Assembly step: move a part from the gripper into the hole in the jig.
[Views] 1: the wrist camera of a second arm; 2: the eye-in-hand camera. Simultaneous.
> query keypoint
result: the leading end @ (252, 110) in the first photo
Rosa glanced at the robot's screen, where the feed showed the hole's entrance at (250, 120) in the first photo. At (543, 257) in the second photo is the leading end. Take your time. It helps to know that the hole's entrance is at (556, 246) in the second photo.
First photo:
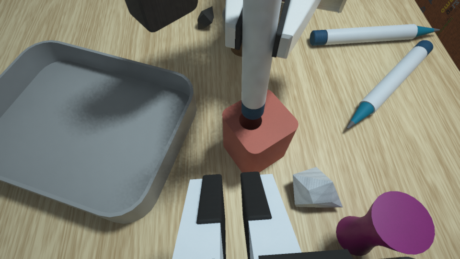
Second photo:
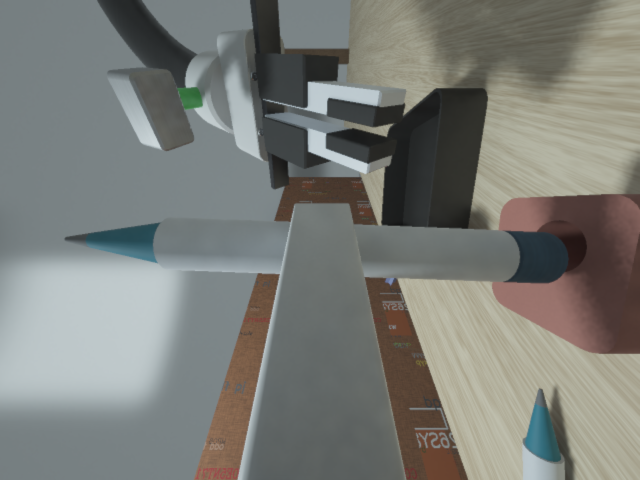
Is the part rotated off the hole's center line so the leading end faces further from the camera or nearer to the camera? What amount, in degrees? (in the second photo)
further, 1°
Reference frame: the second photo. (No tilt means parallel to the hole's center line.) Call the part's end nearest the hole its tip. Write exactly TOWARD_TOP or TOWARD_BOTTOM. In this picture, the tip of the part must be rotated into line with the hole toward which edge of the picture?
TOWARD_TOP
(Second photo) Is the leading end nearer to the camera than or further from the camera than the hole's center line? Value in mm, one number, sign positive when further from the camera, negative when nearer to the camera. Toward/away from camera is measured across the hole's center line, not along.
-2
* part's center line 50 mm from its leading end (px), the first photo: (257, 59)
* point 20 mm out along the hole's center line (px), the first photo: (252, 103)
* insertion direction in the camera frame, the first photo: [-0.01, 0.48, 0.88]
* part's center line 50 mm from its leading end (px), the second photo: (376, 251)
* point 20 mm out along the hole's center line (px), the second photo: (491, 246)
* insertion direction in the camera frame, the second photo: [1.00, 0.00, 0.00]
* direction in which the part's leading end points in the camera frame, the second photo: [1.00, 0.04, 0.01]
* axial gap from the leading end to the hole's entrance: 6 mm
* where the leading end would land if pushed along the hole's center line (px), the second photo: (563, 257)
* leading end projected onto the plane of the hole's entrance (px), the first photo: (251, 115)
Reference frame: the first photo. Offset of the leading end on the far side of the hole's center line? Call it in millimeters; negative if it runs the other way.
+4
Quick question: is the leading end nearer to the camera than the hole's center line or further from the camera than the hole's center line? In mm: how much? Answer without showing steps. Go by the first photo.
further, 4 mm
